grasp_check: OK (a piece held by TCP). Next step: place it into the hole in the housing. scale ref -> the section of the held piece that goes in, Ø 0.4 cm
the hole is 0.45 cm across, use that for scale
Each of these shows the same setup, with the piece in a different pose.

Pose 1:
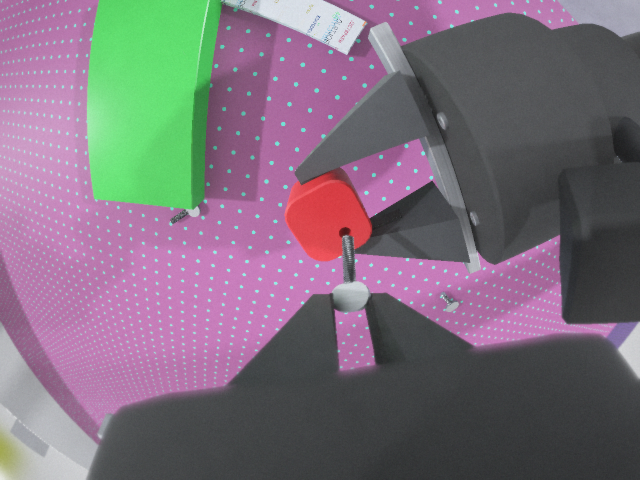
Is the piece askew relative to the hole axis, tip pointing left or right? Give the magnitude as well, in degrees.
9° right

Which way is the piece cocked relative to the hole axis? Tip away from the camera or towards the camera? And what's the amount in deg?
34° towards

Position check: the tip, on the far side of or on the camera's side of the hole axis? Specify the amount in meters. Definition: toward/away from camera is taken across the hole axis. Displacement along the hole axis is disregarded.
0.0014 m to the camera's side

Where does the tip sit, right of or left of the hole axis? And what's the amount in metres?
0.0005 m right

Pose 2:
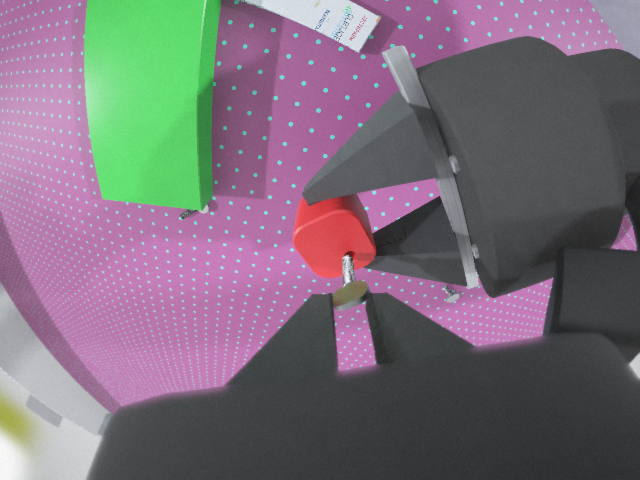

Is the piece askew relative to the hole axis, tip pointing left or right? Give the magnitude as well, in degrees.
0°

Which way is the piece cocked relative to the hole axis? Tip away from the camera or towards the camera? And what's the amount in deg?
8° away

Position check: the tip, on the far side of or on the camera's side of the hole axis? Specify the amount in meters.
0.0002 m to the camera's side

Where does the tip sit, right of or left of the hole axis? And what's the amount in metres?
0.0010 m left

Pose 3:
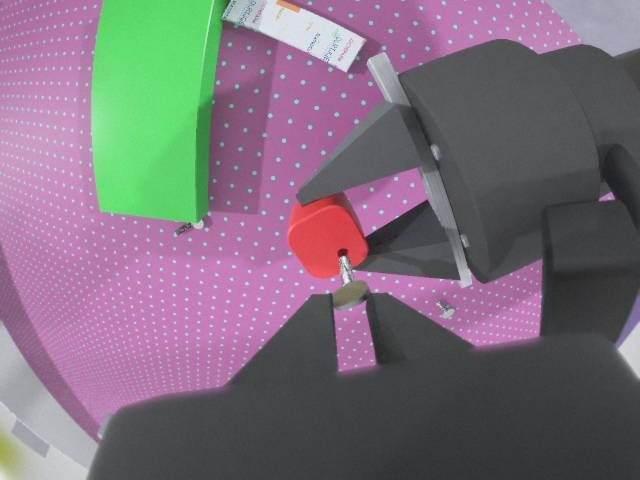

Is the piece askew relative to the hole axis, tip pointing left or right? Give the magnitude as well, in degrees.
0°

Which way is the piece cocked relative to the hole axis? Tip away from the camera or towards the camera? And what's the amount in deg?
0°

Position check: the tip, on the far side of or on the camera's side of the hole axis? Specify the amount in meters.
0.0000 m

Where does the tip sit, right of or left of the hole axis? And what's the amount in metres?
0.0000 m

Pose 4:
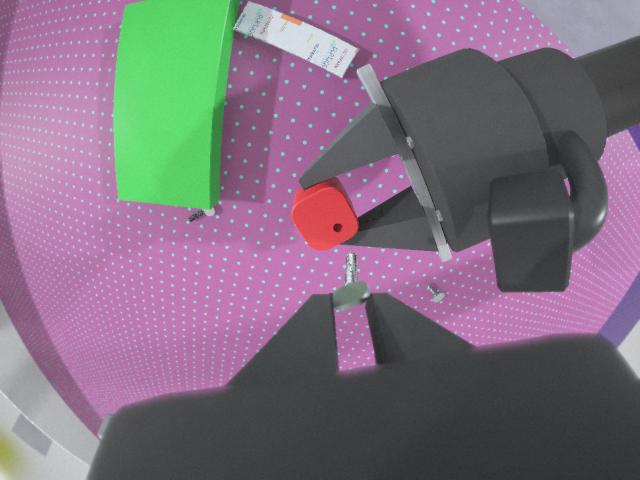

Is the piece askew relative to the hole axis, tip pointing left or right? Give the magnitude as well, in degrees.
8° right

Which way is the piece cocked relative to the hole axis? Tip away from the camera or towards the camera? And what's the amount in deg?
3° towards

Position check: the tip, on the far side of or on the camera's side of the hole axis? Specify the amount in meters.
0.0011 m to the camera's side

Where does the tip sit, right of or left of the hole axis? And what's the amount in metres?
0.0031 m right

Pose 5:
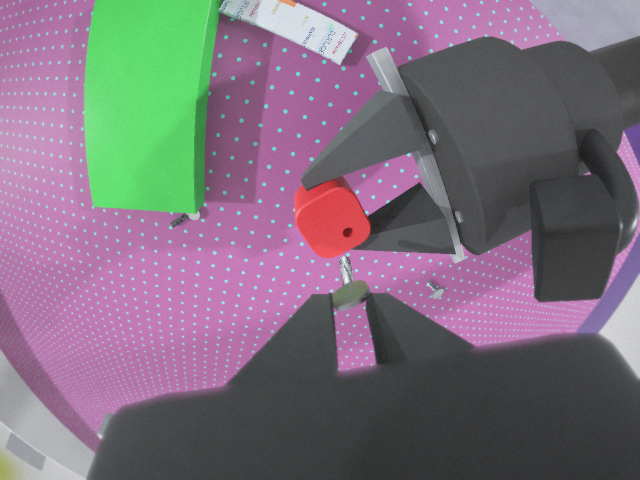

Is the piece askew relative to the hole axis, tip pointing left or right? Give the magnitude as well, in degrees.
4° right

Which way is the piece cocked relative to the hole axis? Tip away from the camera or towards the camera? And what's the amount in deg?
3° away

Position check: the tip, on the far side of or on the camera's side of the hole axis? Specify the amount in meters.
0.0019 m to the far side

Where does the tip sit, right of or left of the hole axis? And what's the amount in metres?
0.0048 m left
